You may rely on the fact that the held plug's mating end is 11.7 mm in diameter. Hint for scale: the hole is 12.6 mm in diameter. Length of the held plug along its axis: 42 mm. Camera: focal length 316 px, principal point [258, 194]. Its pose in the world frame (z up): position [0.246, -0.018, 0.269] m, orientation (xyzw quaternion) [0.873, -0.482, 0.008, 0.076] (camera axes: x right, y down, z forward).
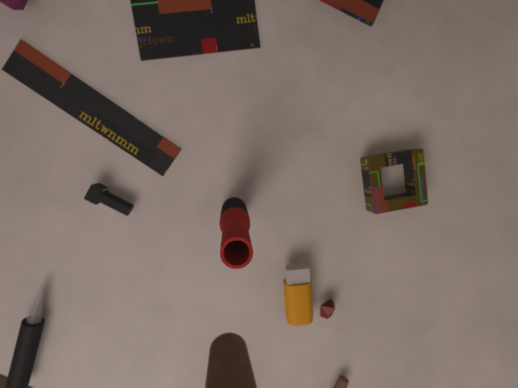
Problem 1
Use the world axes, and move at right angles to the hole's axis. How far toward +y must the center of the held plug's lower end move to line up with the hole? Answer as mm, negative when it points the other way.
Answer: -1.4
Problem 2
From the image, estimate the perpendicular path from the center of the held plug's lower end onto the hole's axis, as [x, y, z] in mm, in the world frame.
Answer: [4.2, -1.4, 0.0]
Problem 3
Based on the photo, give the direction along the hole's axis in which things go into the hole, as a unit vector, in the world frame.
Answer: [0.00, 0.00, -1.00]
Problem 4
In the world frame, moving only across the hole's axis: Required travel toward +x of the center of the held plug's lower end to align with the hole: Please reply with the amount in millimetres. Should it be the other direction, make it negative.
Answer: 4.2
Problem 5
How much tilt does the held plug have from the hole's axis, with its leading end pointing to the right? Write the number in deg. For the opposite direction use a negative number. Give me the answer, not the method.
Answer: -3
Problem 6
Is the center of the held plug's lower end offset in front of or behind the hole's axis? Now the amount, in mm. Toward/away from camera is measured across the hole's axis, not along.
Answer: behind, 2.8 mm
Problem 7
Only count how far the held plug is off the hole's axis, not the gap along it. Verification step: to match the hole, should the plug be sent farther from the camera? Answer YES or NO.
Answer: NO
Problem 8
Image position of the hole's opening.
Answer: [236, 253]
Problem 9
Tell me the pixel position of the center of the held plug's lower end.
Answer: [228, 350]
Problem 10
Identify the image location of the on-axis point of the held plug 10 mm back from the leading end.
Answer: [229, 376]
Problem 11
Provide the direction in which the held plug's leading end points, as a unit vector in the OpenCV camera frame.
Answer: [-0.13, -0.12, 0.98]
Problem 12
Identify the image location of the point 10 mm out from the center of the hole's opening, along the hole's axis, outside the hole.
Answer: [237, 259]
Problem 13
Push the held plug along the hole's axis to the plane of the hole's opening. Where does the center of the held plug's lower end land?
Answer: [229, 258]
